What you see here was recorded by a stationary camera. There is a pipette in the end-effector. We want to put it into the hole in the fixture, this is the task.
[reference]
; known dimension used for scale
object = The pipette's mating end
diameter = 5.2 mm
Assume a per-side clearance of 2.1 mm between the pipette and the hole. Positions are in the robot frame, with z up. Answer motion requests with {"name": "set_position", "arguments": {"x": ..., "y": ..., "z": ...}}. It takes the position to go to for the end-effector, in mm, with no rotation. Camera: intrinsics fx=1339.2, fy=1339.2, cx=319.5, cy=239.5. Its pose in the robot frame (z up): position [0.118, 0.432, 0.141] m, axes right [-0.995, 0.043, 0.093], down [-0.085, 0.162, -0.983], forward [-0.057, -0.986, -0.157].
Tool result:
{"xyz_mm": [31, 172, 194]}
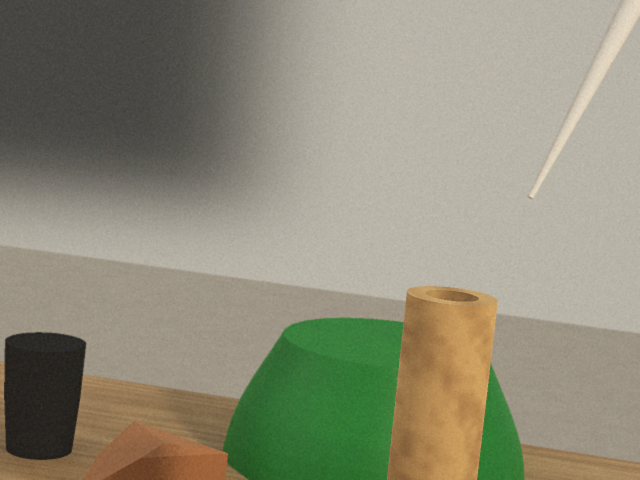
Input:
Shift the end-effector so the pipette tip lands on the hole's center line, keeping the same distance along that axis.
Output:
{"name": "set_position", "arguments": {"x": 44, "y": 178, "z": 194}}

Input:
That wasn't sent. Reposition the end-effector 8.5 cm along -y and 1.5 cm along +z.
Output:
{"name": "set_position", "arguments": {"x": 31, "y": 87, "z": 209}}
